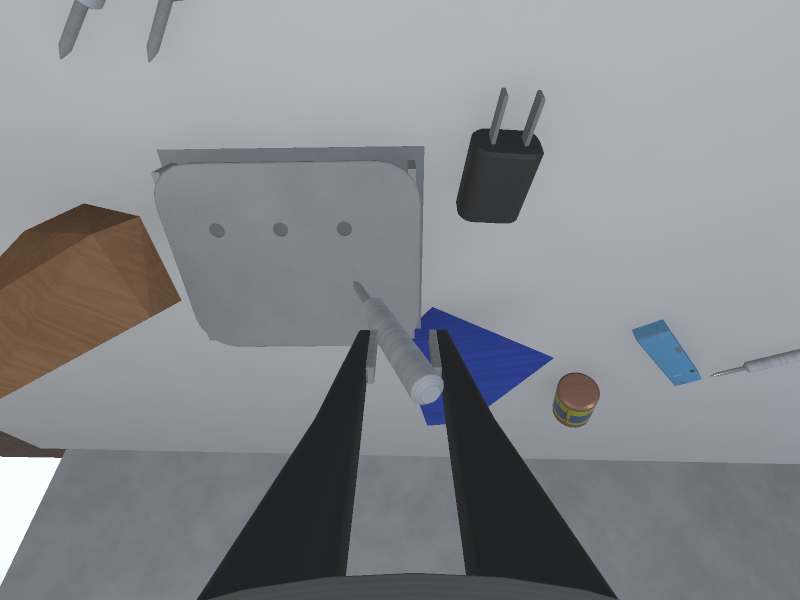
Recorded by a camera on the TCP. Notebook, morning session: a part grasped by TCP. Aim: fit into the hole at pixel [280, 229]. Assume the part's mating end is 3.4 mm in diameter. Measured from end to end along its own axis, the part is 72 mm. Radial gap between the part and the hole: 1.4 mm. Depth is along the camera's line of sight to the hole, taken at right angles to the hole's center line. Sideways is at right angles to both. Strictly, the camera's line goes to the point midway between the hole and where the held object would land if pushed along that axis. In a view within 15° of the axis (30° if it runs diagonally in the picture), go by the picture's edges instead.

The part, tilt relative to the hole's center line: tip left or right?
Left
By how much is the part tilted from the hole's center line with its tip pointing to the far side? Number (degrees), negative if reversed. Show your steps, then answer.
Tip at [354, 281]
50 mm back along its center line: [398, 346]
If it were straight, that would be at [336, 369]
The difference has a component of 35.3 px to the near side
At about 2.8 px/mm, that's 35.3 / 2.8 = 12.6 mm
Its rear end leans asin(12.6 / 50) = 15° that way, so its tip points to the far side
So: +15
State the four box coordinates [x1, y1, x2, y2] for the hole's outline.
[272, 222, 288, 236]
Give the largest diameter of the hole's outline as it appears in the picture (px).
16
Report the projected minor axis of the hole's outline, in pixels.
13
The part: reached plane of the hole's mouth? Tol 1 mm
No
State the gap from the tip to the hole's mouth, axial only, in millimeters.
18.8
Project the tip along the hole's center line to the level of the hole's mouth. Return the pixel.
[358, 259]
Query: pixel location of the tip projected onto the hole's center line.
[267, 249]
